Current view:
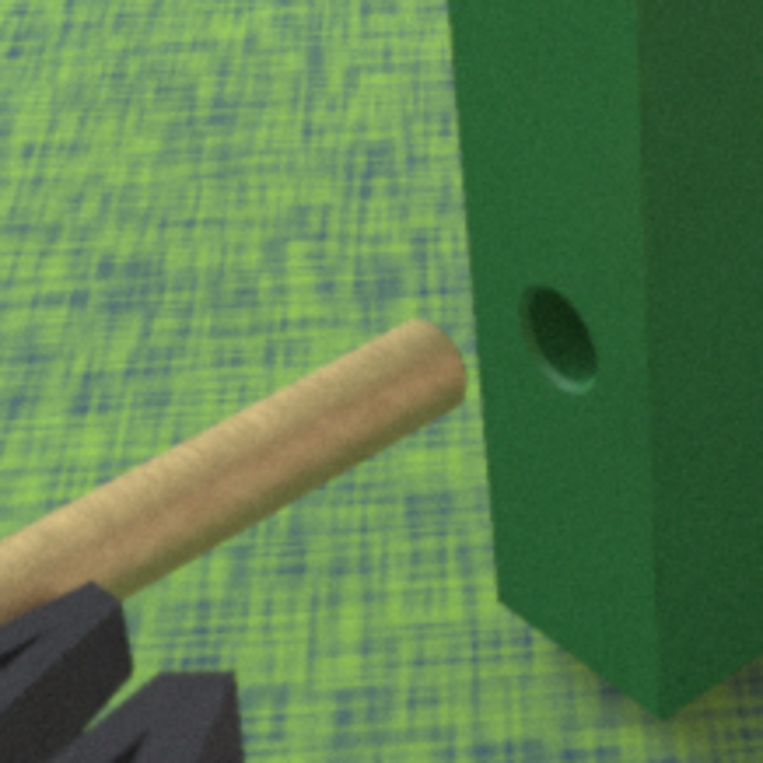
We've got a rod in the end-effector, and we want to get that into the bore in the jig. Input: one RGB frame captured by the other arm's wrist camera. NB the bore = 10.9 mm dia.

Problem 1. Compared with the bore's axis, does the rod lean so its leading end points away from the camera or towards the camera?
away
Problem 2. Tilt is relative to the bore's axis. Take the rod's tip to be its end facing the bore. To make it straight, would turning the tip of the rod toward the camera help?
Yes
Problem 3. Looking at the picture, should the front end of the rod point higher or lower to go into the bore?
lower
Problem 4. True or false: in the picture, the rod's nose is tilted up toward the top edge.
True
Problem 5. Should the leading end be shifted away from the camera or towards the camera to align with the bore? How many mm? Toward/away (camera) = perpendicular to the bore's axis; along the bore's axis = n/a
away, 3.7 mm
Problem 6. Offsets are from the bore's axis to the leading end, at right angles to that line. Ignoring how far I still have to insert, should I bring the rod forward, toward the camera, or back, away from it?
I should bring it back.
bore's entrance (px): [557, 339]
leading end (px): [439, 360]
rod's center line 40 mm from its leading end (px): [100, 550]
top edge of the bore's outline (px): [533, 293]
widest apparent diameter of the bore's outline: 104 px
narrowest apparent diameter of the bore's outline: 54 px
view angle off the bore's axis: 59 degrees
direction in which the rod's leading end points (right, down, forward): [0.67, -0.42, 0.62]
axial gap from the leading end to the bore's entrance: 15.5 mm
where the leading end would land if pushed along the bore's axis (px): [557, 299]
